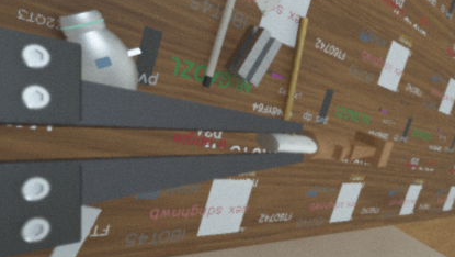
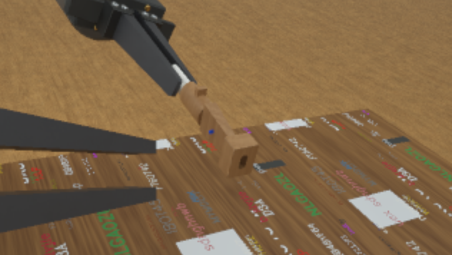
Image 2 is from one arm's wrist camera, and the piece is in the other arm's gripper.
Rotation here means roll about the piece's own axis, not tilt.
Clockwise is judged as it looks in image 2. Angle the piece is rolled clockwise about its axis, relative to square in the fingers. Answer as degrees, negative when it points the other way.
-20
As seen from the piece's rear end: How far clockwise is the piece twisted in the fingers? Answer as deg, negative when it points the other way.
20
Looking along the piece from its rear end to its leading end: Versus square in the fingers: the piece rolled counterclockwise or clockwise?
clockwise
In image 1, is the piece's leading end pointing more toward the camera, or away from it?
away
